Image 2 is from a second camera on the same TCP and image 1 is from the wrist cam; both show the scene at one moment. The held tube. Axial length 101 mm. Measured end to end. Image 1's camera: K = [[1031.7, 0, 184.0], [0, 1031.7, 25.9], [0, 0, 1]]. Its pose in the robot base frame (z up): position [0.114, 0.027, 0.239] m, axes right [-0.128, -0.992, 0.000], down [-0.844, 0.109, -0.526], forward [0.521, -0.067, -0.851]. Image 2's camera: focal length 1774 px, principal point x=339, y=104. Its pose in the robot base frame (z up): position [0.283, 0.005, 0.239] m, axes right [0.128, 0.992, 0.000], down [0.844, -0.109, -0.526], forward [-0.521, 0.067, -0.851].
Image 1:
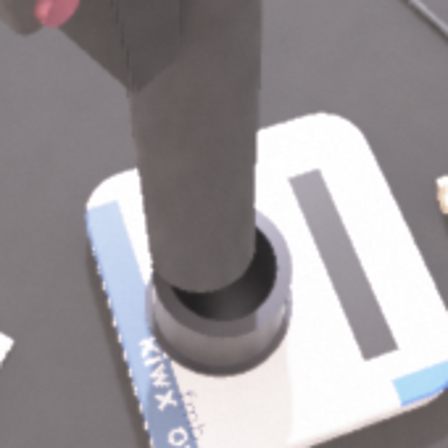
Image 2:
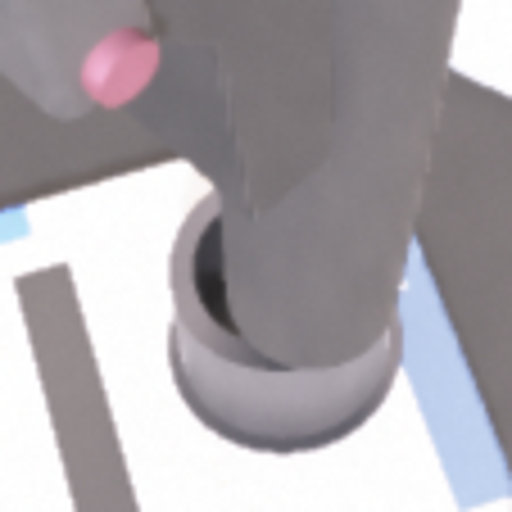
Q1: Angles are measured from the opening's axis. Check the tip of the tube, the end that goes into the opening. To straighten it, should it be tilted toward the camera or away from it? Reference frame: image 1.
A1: Away from it
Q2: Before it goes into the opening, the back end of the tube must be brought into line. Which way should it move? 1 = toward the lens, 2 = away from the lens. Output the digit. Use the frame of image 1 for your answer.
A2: 1
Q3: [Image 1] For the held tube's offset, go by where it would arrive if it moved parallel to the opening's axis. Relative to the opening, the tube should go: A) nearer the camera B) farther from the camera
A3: A
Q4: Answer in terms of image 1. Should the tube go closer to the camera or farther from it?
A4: Closer
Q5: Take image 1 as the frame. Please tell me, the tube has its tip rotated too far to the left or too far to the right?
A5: Too far to the right.
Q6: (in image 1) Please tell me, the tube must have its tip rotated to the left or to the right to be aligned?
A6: To the left.
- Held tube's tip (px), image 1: x=200, y=241
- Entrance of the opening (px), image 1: x=222, y=265
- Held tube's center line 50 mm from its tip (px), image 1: x=193, y=98
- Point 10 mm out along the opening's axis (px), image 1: x=223, y=249
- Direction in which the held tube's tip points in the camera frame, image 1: [0.04, 0.64, 0.77]
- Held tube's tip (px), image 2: x=313, y=284
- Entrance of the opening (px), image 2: x=280, y=265
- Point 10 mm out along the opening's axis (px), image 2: x=277, y=229
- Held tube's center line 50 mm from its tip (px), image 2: x=324, y=129
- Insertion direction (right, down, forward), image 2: [0.00, 0.53, 0.85]
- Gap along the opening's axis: 2.9 mm
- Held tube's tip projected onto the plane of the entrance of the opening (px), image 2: x=313, y=294
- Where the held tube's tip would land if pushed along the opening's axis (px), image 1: x=200, y=246
